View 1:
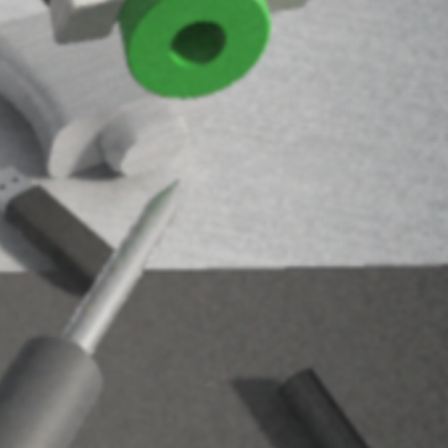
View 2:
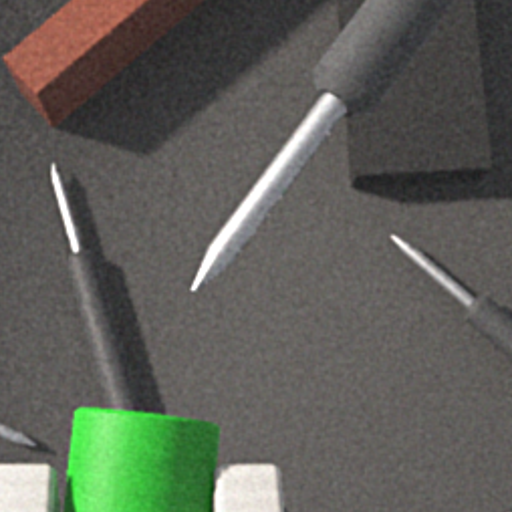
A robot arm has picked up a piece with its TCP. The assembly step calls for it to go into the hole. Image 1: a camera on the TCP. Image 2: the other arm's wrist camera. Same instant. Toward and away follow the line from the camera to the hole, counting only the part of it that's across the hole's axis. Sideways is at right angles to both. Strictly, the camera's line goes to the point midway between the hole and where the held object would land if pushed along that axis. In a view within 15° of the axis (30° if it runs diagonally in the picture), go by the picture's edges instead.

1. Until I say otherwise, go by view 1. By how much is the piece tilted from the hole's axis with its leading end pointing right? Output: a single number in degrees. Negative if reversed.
29

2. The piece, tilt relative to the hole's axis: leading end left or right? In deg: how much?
29° right

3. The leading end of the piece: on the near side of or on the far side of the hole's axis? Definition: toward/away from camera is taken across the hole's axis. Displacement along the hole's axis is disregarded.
Far side

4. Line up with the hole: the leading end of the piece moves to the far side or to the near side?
Near side
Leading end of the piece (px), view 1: (179, 181)
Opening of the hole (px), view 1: (197, 44)
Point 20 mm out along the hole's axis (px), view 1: (228, 156)
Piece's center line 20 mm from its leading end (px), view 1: (107, 294)
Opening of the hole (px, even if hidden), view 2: (148, 416)
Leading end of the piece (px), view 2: (193, 290)
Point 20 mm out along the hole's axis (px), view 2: (166, 245)
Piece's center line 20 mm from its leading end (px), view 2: (288, 164)
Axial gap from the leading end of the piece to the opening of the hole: 16.2 mm
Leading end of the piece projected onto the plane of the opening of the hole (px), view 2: (179, 422)
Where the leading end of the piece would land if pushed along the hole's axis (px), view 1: (158, 91)
